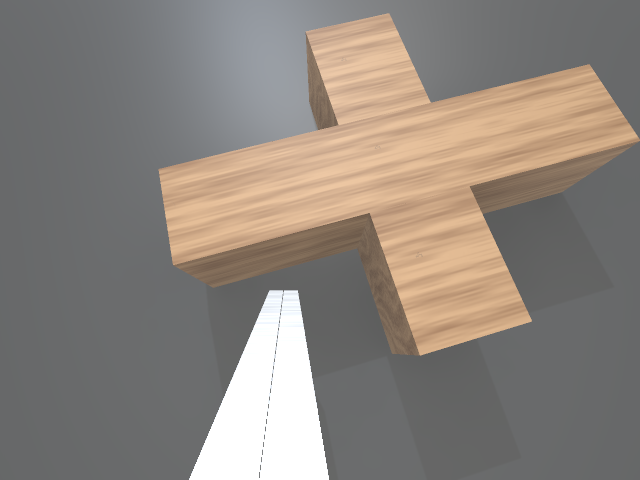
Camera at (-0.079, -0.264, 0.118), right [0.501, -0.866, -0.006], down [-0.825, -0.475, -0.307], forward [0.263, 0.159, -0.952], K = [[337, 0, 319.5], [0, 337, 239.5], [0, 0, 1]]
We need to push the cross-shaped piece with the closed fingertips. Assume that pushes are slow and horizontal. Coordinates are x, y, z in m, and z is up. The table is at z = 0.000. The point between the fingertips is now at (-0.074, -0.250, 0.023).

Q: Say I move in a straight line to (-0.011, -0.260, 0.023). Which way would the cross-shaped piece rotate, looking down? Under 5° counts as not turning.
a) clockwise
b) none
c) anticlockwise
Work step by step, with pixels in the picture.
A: The push goes from (285, 305) to (414, 149).
In the picture, it goes mostly up.
The center of mass is at (390, 182). Projected to the push's height, it's at (394, 172).
The push's line passes through the center of mass.
Pushing up, through the center of mass, slides it with almost no turn.
Answer: b

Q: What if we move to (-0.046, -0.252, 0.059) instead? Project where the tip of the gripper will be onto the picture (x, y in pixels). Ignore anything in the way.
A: (351, 163)
